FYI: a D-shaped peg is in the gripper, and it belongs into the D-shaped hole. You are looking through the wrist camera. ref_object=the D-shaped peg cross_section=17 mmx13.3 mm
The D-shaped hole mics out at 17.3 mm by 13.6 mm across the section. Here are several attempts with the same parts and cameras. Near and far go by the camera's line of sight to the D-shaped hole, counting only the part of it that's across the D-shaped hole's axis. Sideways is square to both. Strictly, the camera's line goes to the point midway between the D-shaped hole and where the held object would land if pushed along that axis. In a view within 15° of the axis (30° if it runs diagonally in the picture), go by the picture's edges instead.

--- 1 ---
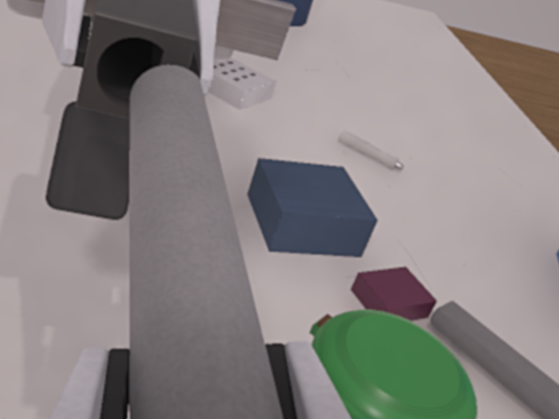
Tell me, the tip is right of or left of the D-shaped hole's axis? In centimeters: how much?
Right, 0.77 cm

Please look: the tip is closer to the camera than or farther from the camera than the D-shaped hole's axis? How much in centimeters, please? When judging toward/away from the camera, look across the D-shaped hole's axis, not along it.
Farther, 0.29 cm

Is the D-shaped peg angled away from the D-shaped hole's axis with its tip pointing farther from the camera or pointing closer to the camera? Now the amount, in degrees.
0°

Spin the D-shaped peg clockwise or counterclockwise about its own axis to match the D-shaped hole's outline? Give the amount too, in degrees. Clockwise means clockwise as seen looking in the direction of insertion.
Counterclockwise, 4°
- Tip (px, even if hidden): [168, 99]
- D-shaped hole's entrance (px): [135, 73]
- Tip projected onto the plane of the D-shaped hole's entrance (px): [168, 87]
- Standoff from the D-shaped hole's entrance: 0.67 cm

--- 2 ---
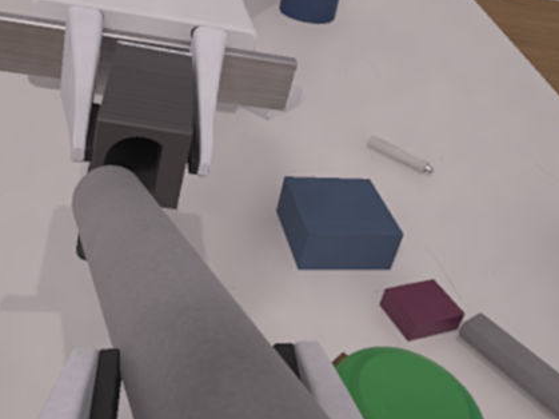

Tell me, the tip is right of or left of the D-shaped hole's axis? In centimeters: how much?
Left, 0.56 cm

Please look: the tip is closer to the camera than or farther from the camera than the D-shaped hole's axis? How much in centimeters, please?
Farther, 0.18 cm

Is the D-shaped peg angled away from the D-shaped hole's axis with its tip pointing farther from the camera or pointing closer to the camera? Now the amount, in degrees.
Farther, 22°

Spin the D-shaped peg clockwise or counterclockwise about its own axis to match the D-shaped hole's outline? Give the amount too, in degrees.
Counterclockwise, 1°
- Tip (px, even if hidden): [109, 201]
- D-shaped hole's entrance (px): [138, 166]
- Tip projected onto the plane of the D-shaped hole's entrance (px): [115, 169]
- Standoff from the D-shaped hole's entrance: 1.37 cm

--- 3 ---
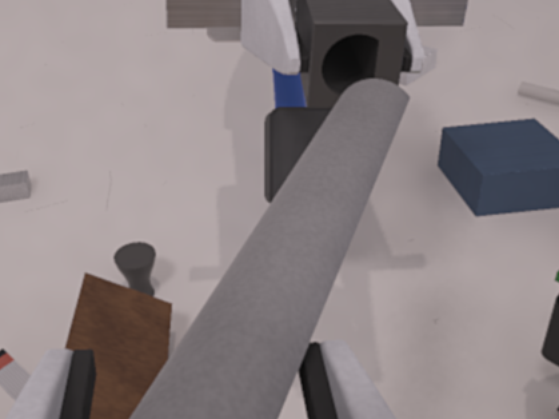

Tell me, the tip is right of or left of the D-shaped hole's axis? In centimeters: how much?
Left, 0.01 cm

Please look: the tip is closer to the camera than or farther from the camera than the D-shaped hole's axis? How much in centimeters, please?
0.00 cm

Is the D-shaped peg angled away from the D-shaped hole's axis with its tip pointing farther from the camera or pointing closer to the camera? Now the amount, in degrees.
Farther, 10°

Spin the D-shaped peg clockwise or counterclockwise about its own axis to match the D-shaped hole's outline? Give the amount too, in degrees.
Counterclockwise, 15°
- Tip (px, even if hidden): [376, 115]
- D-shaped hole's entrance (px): [355, 67]
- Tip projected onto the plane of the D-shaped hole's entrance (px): [355, 67]
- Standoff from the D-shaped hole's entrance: 2.84 cm

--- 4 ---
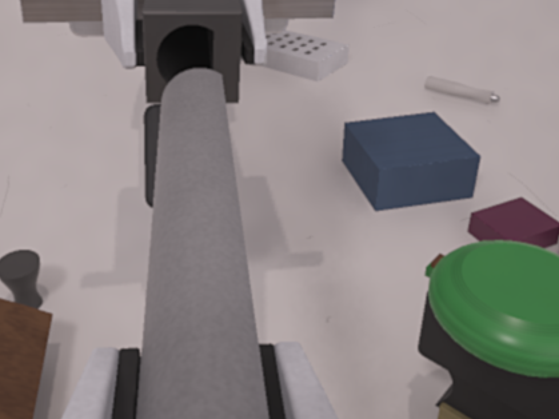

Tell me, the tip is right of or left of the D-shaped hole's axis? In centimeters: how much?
Right, 0.12 cm

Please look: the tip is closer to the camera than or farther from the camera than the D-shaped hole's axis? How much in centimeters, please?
Farther, 0.47 cm

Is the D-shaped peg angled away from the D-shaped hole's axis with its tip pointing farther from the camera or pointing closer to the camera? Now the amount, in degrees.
0°

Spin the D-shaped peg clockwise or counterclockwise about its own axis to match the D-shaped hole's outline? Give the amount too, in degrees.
Clockwise, 1°
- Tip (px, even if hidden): [199, 103]
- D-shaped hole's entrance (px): [192, 59]
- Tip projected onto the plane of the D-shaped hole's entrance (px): [198, 77]
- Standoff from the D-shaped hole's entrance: 1.49 cm

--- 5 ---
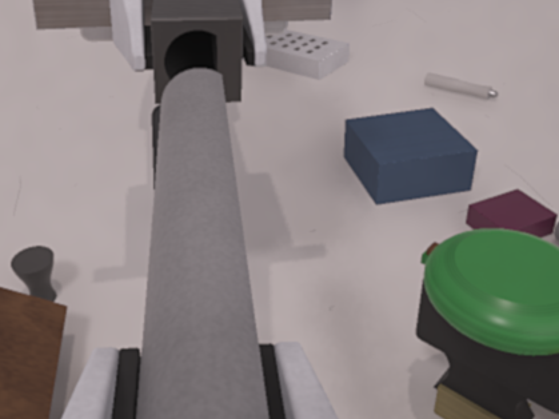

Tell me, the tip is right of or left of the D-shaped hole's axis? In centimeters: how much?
0.00 cm

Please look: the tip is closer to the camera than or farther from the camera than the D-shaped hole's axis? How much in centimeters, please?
0.00 cm

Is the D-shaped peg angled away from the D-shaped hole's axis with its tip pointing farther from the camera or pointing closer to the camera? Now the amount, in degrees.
0°

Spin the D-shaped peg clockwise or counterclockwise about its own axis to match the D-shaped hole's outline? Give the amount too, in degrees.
0°
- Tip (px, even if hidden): [199, 103]
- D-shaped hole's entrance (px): [197, 62]
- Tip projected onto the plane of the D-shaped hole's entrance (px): [197, 62]
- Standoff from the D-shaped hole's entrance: 2.54 cm

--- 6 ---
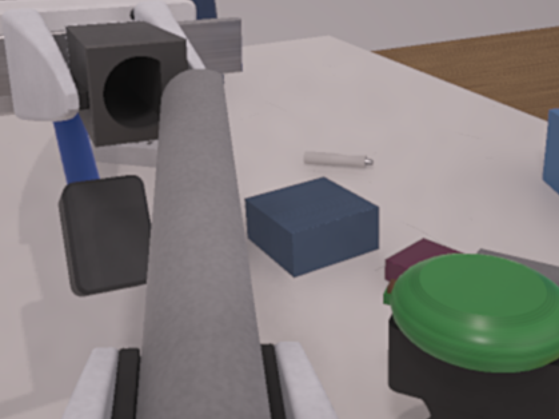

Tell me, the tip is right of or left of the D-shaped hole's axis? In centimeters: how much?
Right, 1.15 cm

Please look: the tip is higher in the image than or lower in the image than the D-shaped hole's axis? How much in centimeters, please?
Lower, 0.12 cm

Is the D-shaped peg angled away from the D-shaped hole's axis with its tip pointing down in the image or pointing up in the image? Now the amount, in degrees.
Up, 12°

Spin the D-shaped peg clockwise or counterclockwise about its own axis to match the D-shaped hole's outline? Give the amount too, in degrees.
Counterclockwise, 2°
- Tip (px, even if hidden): [199, 103]
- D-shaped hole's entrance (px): [140, 93]
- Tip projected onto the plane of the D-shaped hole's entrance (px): [189, 95]
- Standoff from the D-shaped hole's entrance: 0.84 cm

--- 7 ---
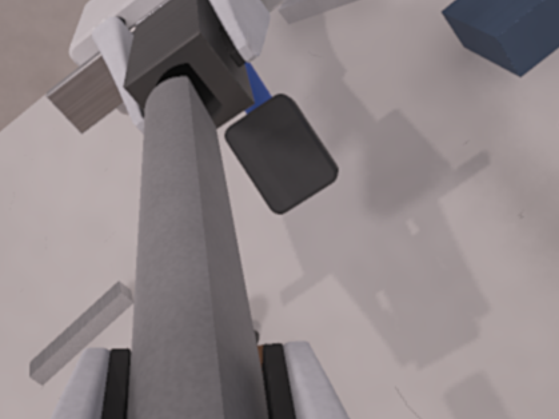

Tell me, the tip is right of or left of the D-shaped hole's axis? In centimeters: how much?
Left, 0.16 cm

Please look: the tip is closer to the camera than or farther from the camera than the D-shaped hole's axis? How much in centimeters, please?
Closer, 0.22 cm

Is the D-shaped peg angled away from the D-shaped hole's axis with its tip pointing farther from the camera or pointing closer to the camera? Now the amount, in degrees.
Farther, 1°

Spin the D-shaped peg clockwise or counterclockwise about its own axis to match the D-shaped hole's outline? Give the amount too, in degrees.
Counterclockwise, 9°
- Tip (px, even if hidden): [182, 111]
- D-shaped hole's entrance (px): [189, 96]
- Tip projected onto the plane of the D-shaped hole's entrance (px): [182, 88]
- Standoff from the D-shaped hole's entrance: 1.35 cm

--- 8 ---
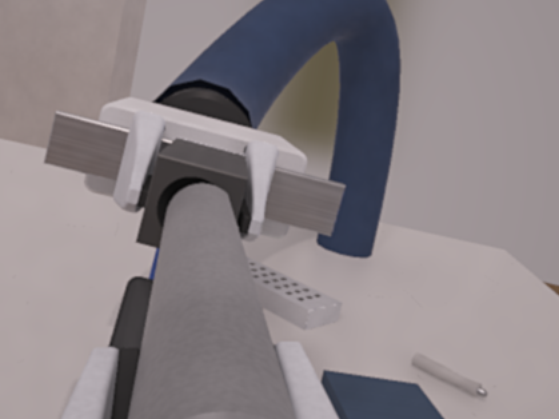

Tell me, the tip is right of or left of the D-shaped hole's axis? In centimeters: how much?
Right, 0.30 cm

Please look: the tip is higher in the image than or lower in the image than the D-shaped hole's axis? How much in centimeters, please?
Lower, 0.03 cm

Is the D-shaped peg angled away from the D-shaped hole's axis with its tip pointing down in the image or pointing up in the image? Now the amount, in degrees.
Up, 1°

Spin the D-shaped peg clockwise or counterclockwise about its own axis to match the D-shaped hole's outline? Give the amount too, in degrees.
Clockwise, 4°
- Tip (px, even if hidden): [201, 218]
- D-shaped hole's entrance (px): [191, 210]
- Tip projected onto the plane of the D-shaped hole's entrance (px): [203, 212]

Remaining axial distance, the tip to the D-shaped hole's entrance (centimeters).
Hard to tell from nearly end-on: about 0.00 to 1.50 cm. A side view would help.
